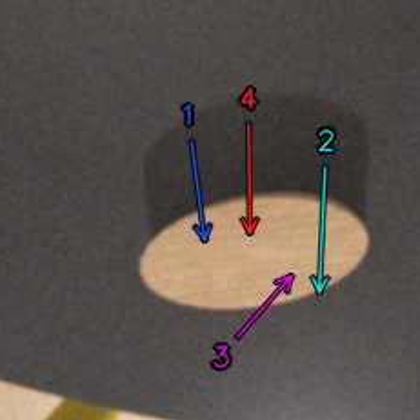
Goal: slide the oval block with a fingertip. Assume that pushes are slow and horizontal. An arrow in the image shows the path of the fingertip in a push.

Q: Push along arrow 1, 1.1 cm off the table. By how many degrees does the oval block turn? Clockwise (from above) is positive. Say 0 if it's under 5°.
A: -21

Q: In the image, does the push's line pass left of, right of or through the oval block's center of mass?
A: Left of it

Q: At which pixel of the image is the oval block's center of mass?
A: (252, 249)

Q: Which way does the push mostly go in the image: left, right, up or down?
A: down
